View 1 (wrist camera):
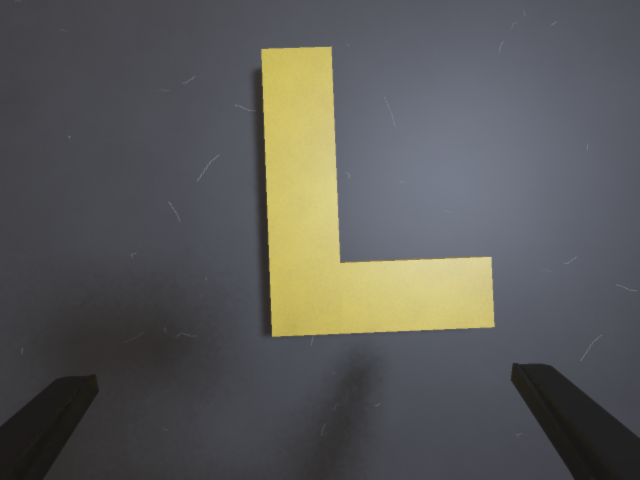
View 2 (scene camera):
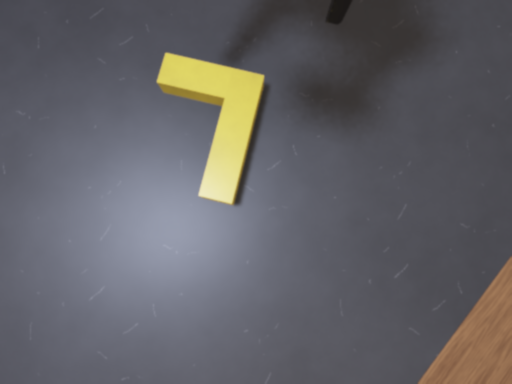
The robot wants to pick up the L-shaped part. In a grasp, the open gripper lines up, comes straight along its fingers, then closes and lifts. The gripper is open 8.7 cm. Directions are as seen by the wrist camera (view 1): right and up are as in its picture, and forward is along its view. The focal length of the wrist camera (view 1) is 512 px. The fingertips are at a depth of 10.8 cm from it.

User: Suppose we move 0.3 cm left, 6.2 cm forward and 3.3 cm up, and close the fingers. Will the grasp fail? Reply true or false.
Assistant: true

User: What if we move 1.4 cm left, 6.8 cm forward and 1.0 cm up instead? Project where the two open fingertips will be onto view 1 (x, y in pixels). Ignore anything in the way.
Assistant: (142, 297) and (396, 291)

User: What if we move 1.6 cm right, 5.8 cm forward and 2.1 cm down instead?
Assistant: (224, 397) and (492, 390)

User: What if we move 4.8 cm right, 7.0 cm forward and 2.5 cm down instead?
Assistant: (326, 398) and (575, 391)

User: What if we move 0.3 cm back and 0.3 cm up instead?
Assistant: (90, 374) and (517, 362)

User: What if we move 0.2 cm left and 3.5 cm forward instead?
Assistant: (143, 347) and (455, 339)

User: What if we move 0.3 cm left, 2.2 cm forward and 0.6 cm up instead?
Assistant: (123, 336) and (467, 327)
